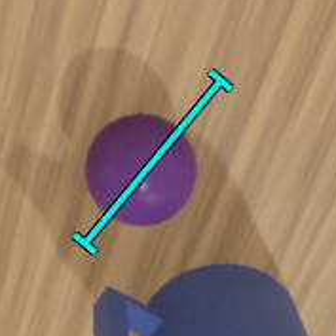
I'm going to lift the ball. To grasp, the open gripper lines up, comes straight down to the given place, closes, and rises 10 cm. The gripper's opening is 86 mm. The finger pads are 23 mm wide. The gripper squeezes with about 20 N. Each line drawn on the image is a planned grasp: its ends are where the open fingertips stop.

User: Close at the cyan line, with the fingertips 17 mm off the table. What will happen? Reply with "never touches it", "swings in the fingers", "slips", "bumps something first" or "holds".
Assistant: holds
